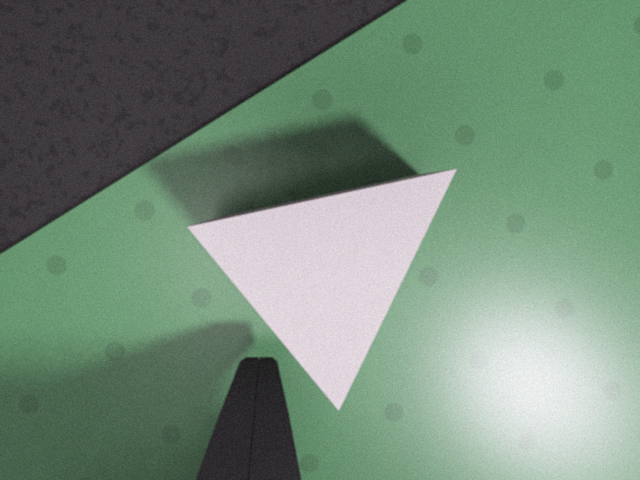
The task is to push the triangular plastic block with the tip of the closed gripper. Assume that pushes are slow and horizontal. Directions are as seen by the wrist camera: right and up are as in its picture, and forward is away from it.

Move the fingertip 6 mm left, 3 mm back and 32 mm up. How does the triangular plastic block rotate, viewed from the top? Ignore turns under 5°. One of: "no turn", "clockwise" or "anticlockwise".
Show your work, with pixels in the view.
The push goes from (259, 362) to (234, 231).
In the view, it goes mostly up.
The center of mass is at (324, 259).
The push's line passes left of the center of mass.
Pushing up, left of the center of mass, turns it clockwise.
Answer: clockwise

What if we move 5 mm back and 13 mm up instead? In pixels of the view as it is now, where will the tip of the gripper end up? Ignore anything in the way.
(257, 311)

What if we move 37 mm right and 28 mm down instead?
(409, 474)

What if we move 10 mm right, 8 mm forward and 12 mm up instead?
(300, 310)

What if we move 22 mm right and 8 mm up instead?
(347, 328)
